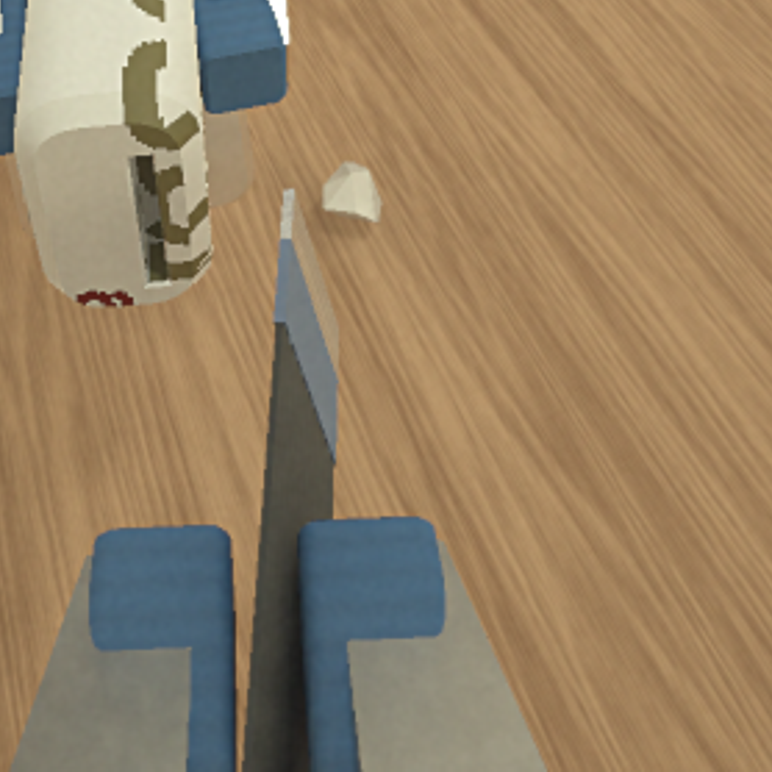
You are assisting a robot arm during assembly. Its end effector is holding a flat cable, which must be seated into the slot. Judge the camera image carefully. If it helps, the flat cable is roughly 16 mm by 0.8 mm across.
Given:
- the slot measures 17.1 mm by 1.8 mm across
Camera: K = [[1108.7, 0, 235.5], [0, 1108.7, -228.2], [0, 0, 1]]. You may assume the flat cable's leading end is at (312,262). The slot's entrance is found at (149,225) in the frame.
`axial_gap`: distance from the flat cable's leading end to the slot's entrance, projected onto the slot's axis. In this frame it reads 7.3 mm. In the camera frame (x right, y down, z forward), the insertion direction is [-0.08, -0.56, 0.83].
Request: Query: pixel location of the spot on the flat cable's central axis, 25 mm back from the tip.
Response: (293,670)
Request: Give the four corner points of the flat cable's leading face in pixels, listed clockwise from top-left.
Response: (283,189), (294,189), (339,329), (329,330)
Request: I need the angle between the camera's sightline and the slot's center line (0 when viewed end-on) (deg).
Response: 56°
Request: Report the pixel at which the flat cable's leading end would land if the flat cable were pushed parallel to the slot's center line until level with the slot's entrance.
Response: (300,177)
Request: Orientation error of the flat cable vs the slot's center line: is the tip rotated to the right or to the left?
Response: right
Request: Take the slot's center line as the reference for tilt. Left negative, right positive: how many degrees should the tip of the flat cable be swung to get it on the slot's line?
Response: -10°
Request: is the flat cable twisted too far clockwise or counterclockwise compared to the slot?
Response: counterclockwise
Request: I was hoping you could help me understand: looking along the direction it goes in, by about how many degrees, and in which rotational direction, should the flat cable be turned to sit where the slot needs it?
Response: 12° clockwise
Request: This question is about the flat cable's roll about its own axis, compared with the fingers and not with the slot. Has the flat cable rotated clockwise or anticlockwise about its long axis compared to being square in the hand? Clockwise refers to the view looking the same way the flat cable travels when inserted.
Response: anticlockwise
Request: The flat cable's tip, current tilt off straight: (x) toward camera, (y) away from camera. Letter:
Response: y
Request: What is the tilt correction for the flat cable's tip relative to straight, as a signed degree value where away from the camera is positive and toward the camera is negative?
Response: -4°
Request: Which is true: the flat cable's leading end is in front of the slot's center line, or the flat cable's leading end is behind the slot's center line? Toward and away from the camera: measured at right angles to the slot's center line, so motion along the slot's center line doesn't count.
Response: in front
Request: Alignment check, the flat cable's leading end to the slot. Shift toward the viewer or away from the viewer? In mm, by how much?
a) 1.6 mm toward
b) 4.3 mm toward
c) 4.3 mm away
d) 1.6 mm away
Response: c
